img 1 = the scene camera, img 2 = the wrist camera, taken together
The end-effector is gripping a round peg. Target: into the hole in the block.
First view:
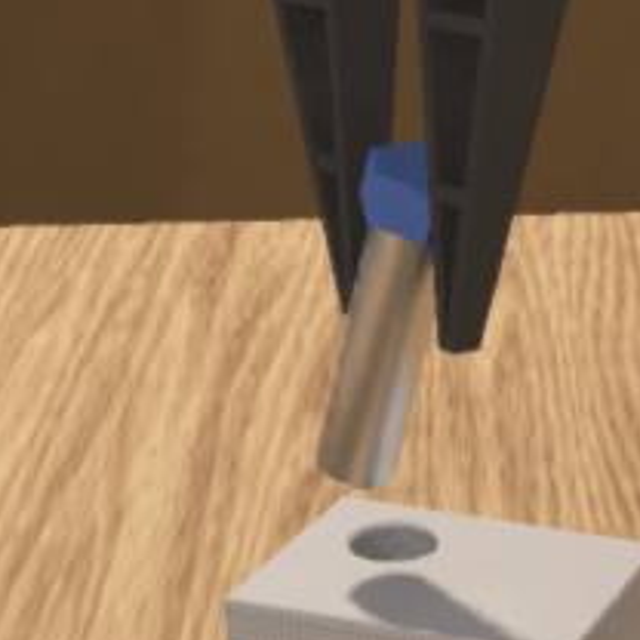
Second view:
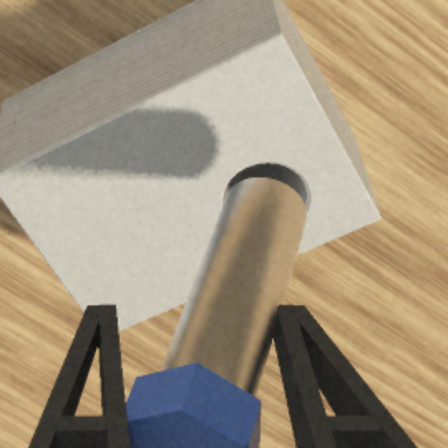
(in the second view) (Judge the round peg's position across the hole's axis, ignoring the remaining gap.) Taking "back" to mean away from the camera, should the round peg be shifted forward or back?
back
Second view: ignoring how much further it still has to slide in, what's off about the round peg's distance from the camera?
it's too close
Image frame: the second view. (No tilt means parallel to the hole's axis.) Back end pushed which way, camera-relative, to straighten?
Toward the camera.
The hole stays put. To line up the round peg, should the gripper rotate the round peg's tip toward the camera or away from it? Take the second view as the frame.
Rotate the tip 2° away from the camera.
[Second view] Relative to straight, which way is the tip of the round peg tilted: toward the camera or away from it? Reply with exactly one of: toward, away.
toward
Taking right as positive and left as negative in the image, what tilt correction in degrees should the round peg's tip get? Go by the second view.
-17°
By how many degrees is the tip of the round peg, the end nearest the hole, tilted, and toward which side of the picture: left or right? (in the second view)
17° to the right
